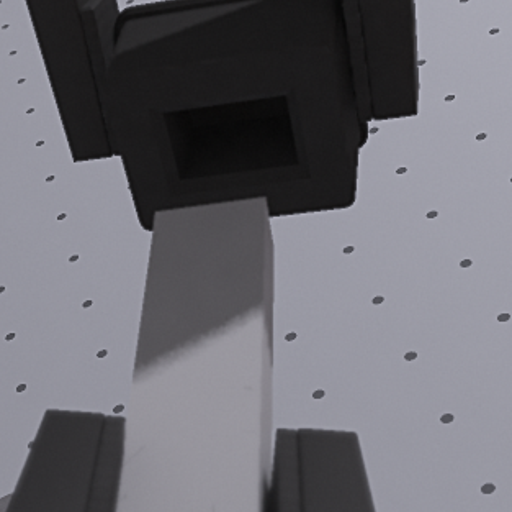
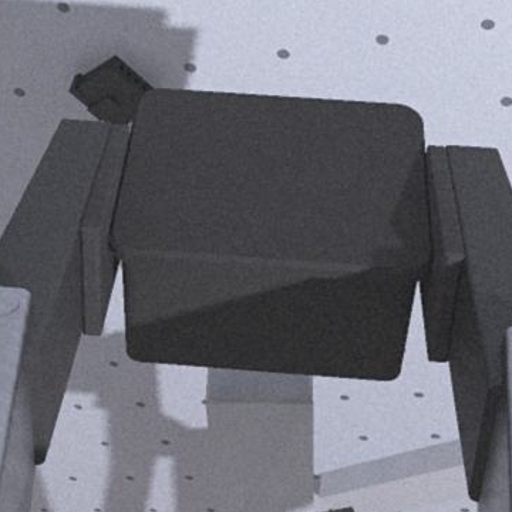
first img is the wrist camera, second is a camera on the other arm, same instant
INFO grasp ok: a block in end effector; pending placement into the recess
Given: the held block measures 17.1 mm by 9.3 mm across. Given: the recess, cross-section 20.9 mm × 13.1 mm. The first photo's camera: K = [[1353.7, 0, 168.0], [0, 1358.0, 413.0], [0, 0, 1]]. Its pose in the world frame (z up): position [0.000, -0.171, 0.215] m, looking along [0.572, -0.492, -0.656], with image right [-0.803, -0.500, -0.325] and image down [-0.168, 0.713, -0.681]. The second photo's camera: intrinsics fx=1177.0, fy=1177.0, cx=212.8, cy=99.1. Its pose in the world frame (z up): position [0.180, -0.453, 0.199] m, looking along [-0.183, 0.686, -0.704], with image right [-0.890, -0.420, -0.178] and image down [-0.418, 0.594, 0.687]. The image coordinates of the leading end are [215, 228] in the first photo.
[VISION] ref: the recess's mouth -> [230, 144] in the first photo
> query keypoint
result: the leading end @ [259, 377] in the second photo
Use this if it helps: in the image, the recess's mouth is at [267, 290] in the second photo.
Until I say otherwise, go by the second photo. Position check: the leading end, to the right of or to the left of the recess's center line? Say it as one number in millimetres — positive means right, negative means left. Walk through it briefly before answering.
Leading end at [259, 377], recess at [267, 290]
Gap along the axis ≈ 22.8 mm
Pushed straight in, it lands at [265, 281]
Its miss has a component of 1.9 px left
Scale that way ≈ 6.74 px/mm
Offset = 1.9 / 6.74 = 0.3 mm
Final answer: -0.3
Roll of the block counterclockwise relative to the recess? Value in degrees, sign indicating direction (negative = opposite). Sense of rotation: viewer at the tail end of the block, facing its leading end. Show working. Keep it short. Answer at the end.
Across its leading end, its midline runs from [210, 377] to [309, 377]
Matched to the recess, that would run from [210, 375] to [309, 378]
So it's rolled about 2° clockwise
Final answer: -2
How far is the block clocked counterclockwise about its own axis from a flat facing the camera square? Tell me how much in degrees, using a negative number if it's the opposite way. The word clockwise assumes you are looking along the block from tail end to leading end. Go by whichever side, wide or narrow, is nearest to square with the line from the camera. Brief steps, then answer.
Across its leading end, its midline runs from [210, 377] to [309, 377]
Square to the camera, that would run from [210, 379] to [309, 375]
So it's rolled about 4° counterclockwise
Final answer: 4
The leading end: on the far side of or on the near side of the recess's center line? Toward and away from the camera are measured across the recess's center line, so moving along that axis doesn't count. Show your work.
The second photo: leading end at [259, 377], recess at [267, 290]
The first photo: leading end at [215, 228], recess at [230, 144]
Let g be the gap along the axis, d the offset away from the second photo's camera, and s the offset to the right in the second photo
s ≈ -0.3 mm
In the second photo it looks 13.9 mm out along the axis: 0.67 g - 0.75 d = 13.9
In the first photo it looks 12.9 mm out along the axis: 0.5 g + 0.8 d - 0.32 s = 12.9
Solving: g = 22.7 mm, d = 1.8 mm
Final answer: Far side
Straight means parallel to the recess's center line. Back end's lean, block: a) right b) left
a
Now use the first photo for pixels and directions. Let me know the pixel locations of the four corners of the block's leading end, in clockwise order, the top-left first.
[160, 212], [262, 198], [270, 243], [170, 256]
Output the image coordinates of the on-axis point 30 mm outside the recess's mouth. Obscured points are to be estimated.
[209, 244]
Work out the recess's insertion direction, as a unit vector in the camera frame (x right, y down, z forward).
[0.14, -0.65, 0.75]
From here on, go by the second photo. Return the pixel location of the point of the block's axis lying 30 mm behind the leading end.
[265, 483]
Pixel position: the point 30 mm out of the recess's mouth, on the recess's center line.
[259, 413]
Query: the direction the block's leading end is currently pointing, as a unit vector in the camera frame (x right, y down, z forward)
[-0.06, -0.78, -0.63]
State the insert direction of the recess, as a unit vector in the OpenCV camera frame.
[0.02, -0.78, -0.63]
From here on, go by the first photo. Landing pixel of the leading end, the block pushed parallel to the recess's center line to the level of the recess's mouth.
[230, 153]
